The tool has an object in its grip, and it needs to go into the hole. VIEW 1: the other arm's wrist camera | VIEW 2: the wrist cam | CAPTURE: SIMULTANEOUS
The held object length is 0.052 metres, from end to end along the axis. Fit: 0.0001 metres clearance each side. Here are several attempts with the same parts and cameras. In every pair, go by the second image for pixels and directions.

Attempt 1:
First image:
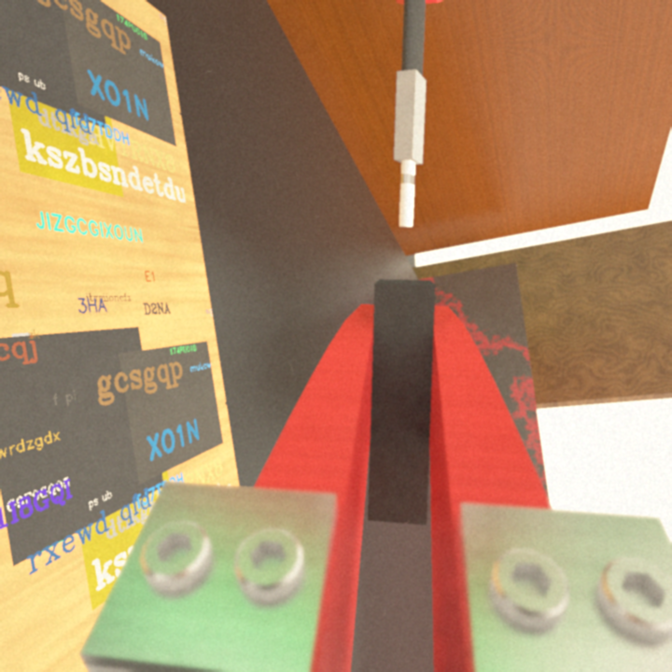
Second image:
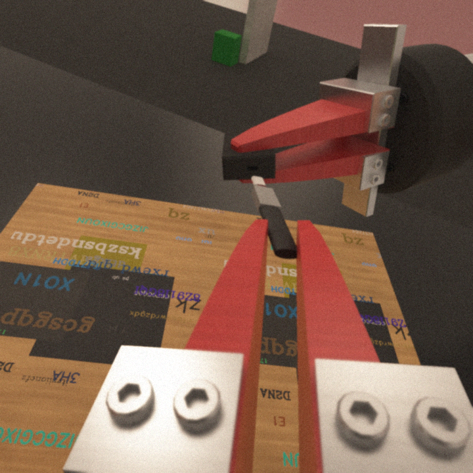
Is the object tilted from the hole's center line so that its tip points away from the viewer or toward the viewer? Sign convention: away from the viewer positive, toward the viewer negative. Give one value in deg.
0
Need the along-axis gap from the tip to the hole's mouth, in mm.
10.2

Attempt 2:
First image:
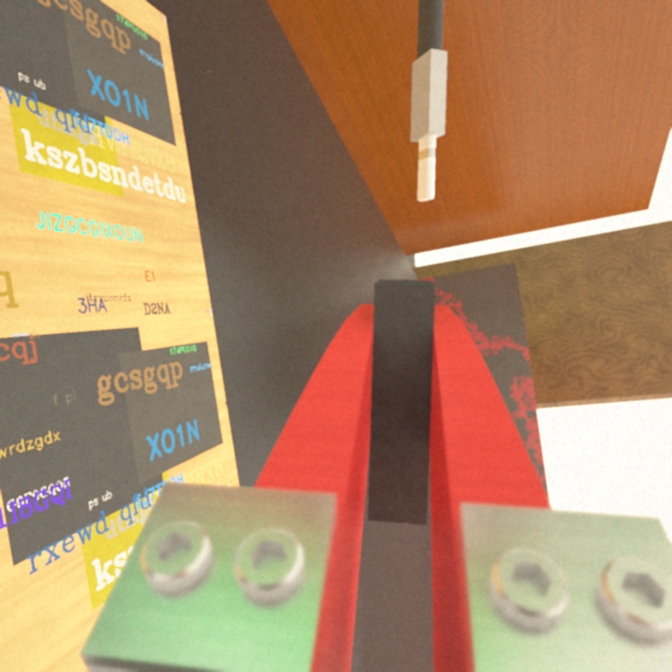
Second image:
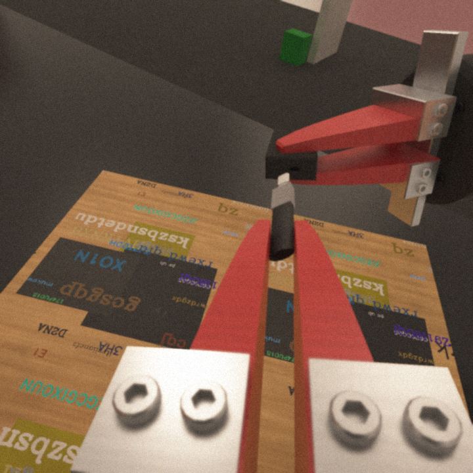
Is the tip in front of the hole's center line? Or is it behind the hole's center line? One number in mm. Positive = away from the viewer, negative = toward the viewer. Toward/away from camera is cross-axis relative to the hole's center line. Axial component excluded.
-3.2
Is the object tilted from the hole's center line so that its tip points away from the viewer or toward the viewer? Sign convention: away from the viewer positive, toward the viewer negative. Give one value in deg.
0
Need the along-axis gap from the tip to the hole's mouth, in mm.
16.0

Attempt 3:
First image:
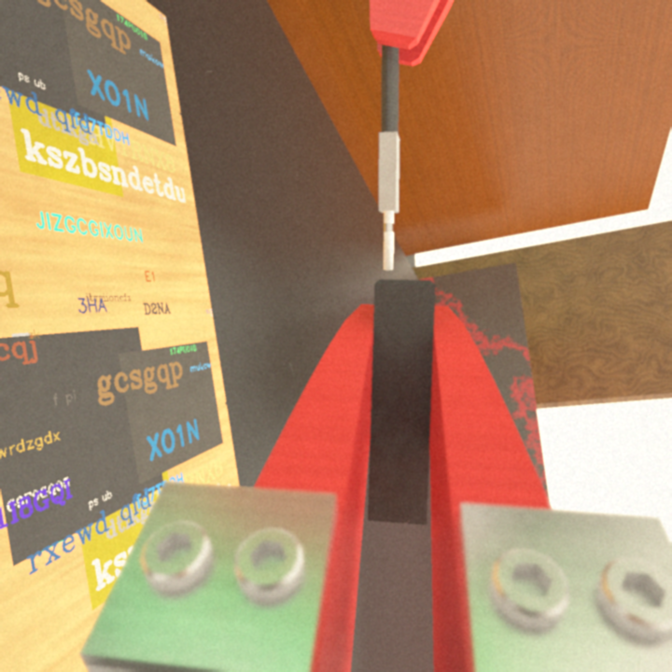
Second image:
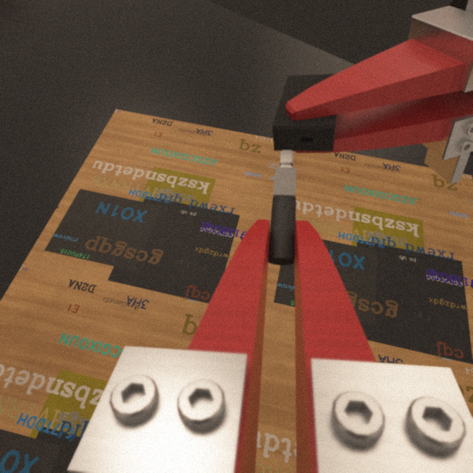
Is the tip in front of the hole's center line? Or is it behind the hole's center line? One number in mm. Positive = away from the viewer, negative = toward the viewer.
4.6
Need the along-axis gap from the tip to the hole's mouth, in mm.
2.6
